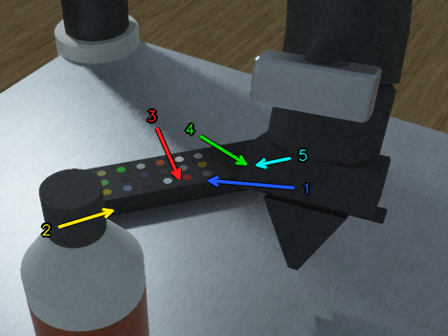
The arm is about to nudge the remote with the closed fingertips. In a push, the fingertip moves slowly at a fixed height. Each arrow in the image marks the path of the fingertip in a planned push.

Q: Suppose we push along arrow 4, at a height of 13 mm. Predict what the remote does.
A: It slides, and turns clockwise by about 15° (seen from above).
